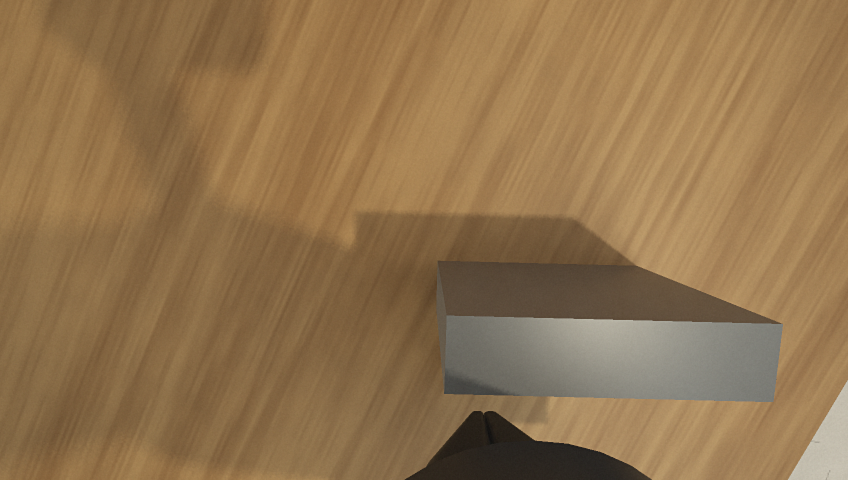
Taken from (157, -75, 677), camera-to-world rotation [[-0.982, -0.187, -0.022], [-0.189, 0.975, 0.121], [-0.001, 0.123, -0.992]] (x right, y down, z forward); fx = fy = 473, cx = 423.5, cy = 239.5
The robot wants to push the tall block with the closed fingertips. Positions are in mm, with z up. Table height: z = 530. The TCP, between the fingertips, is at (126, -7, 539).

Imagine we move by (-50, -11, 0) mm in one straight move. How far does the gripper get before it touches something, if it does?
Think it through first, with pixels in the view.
Path of the gripper's tip: (483, 418) to (649, 415)
Height above the table: 9 mm to 9 mm
Nothing is in the way.
Answer: All the way
